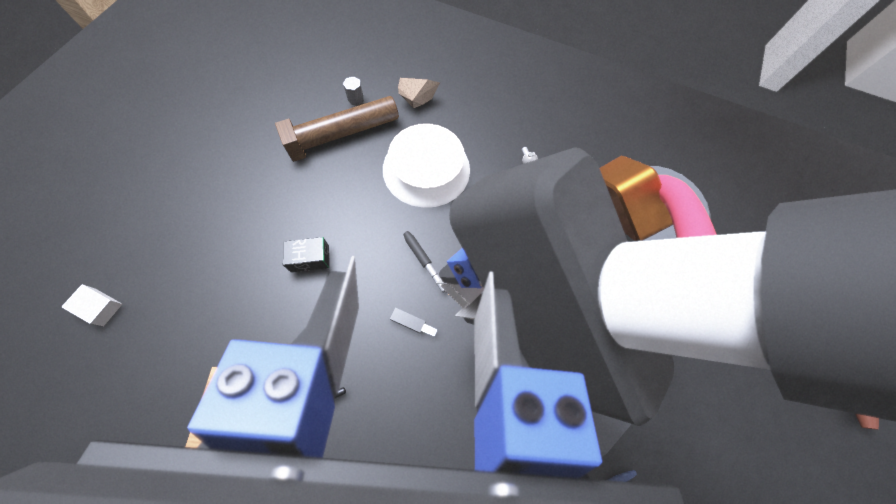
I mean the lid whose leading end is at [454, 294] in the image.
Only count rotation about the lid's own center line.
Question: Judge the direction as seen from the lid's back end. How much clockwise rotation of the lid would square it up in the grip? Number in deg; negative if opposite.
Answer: -30
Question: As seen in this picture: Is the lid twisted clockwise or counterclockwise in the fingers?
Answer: Counterclockwise
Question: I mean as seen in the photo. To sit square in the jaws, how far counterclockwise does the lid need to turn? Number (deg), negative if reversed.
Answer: -30
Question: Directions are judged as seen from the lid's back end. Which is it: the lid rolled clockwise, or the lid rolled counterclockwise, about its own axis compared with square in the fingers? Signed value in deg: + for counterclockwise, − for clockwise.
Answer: -30
